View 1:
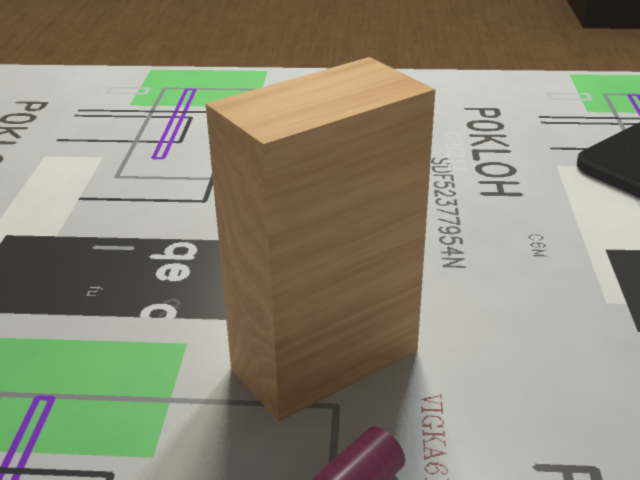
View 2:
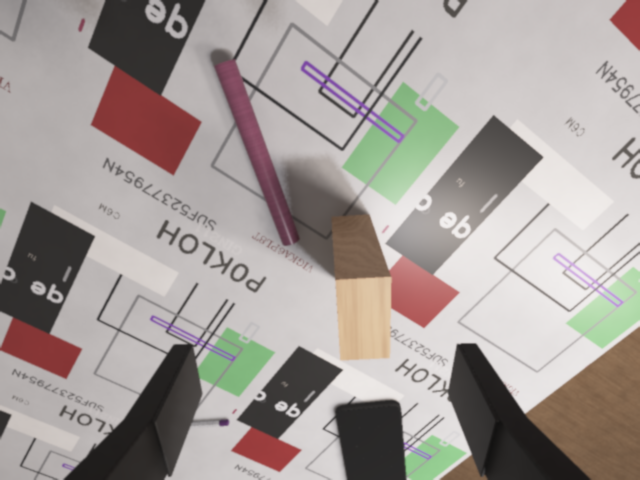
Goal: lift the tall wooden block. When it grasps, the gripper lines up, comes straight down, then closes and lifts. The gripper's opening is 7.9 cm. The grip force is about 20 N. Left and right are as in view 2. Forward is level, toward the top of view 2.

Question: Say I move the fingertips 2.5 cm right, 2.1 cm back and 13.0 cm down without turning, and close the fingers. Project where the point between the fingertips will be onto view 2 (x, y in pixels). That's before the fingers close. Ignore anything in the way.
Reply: (360, 249)

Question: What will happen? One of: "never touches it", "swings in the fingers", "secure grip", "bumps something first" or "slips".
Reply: secure grip

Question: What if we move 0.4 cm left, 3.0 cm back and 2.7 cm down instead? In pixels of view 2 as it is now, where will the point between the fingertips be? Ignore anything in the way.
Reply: (315, 376)

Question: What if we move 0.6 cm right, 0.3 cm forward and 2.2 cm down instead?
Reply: (341, 317)

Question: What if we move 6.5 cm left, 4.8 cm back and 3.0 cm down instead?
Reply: (177, 401)
